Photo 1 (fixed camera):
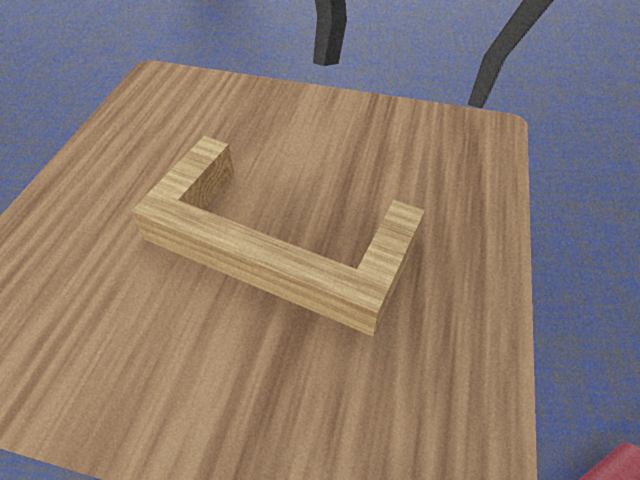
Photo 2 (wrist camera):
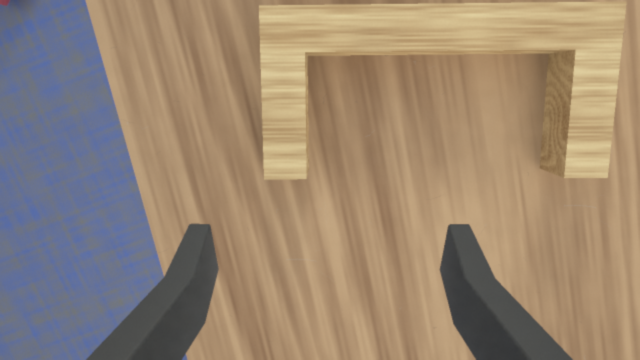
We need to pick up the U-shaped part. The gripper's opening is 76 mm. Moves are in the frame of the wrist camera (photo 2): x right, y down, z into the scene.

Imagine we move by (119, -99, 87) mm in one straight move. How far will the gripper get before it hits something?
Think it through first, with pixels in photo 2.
Path of the gripper's tip: (328, 248) to (558, 31)
Height above the table: 103 mm to -3 mm
After 119 mm, a finger hits the U-shaped part at (582, 104).
Answer: About 119 mm

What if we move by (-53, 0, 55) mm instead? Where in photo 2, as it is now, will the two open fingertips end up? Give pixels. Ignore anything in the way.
(122, 230) and (293, 231)

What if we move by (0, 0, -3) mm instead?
(212, 249) and (446, 250)

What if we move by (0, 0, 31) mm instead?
(231, 237) and (423, 237)

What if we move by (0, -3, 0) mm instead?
(214, 238) and (443, 239)

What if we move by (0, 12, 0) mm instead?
(214, 282) and (443, 283)

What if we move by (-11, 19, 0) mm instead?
(182, 304) and (411, 305)

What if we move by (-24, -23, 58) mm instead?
(190, 180) and (357, 180)

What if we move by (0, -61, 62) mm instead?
(243, 96) and (409, 96)
